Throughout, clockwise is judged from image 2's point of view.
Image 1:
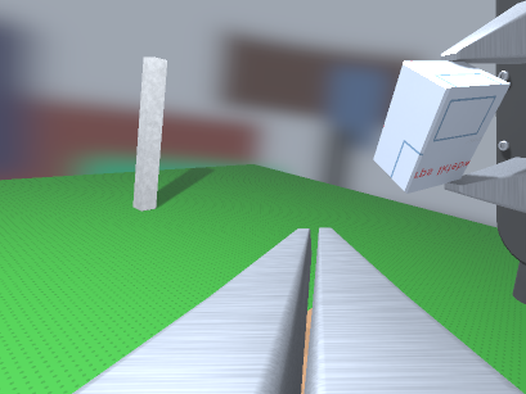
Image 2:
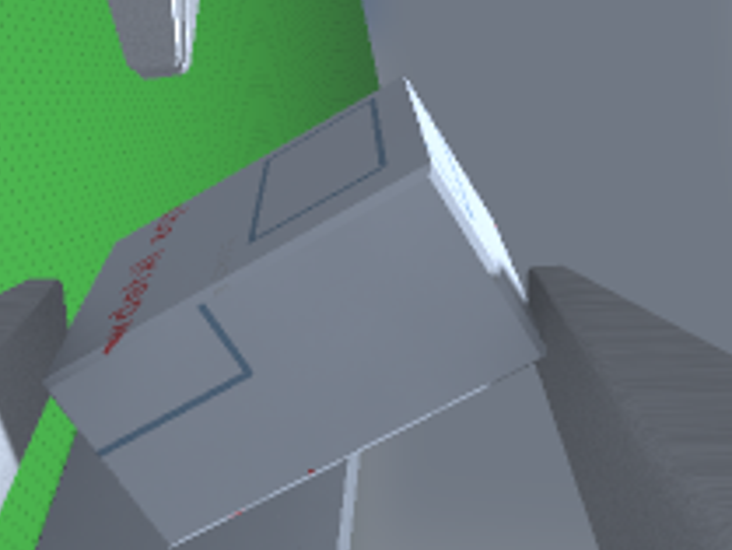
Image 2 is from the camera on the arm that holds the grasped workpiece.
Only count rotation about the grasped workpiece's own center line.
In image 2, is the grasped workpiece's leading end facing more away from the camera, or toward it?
Away
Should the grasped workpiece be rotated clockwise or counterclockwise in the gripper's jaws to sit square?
Clockwise
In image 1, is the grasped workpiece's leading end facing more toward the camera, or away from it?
Toward
